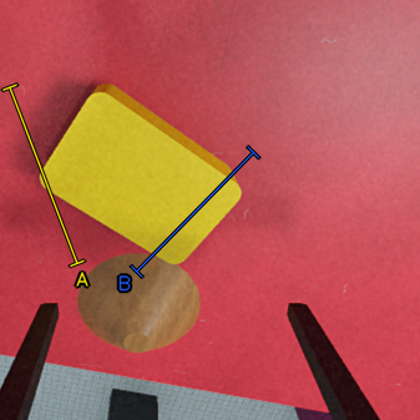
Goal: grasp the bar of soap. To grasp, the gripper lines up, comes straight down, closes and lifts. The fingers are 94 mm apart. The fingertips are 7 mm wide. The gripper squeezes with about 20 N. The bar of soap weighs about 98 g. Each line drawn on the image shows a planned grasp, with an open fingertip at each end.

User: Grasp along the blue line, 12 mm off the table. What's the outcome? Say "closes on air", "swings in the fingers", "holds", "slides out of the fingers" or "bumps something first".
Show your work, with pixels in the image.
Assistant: Open fingertips: (136, 271) and (253, 152)
Way in: clear.
The fingers overlap it by 13 mm from their tips.
Width at the pads: 55 mm
Once gripped, the pads press on it head-on.
Weight: about 98 g
Center of mass: (141, 176), 35 mm horizontally from the middle of where it's gripped
The pads can hold that.
Answer: holds
